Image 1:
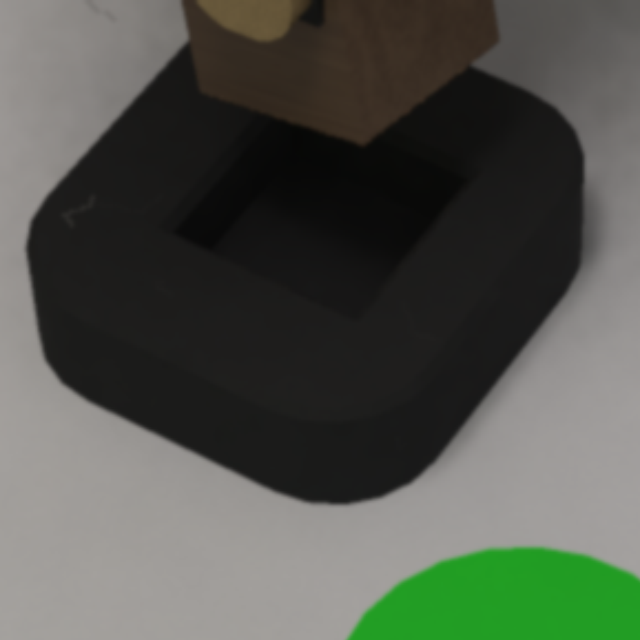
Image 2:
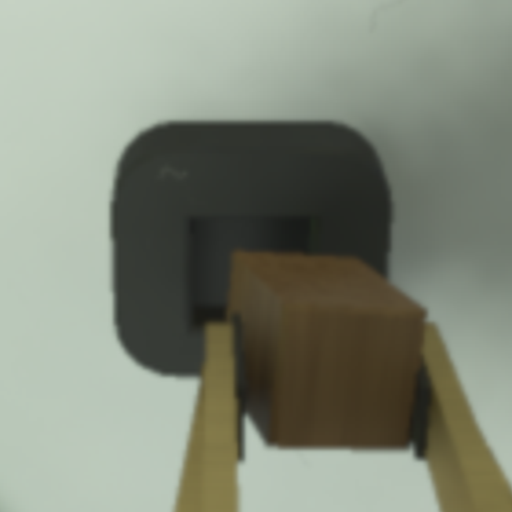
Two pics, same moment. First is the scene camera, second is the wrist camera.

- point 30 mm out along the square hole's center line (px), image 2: (258, 369)

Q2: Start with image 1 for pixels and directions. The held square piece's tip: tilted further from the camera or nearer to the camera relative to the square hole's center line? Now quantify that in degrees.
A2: 16° nearer
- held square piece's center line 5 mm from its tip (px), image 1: (343, 27)
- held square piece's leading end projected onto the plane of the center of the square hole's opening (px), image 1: (355, 166)
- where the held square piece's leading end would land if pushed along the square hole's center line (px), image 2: (283, 279)
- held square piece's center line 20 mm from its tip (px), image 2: (318, 347)

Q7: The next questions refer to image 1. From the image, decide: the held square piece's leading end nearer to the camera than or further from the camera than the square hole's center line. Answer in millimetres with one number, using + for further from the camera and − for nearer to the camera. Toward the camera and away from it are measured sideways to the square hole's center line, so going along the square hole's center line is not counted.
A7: 4
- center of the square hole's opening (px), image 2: (252, 276)
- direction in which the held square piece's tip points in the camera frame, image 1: [0.11, 0.78, 0.62]
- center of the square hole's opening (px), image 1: (321, 198)
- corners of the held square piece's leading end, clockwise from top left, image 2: (237, 255), (349, 262), (336, 372), (226, 368)
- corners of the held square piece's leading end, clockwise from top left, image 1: (214, 97), (340, 7), (488, 51), (363, 145)

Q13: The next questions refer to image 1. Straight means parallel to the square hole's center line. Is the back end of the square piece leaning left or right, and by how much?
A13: Left, 7°
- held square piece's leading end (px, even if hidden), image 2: (287, 315)

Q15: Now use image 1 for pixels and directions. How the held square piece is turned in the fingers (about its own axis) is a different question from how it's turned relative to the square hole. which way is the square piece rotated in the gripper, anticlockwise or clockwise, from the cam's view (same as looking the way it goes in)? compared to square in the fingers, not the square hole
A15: clockwise

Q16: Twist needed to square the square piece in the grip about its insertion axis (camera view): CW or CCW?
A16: CCW
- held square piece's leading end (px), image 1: (351, 74)

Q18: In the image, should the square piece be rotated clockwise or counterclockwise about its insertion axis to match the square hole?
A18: counterclockwise

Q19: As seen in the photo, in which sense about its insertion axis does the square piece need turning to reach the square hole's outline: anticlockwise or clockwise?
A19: anticlockwise
